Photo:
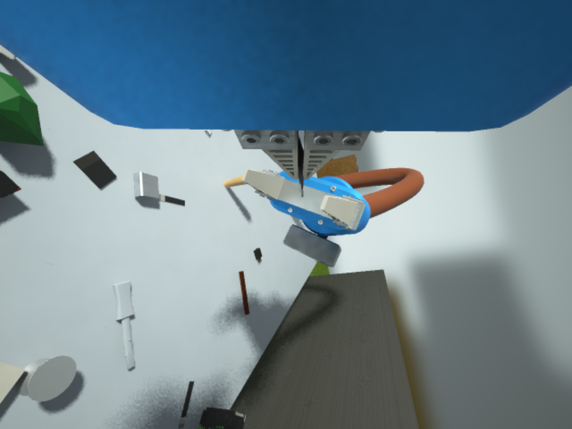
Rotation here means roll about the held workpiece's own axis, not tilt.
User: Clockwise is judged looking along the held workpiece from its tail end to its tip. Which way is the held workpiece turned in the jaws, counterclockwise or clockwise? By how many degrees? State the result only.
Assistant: Counterclockwise, 15 degrees

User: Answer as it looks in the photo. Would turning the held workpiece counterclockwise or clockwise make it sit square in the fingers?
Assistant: Clockwise

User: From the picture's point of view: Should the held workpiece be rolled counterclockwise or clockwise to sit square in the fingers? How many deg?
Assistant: Clockwise, 15 degrees

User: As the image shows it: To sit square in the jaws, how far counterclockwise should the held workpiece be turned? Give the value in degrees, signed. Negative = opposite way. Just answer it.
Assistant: -15
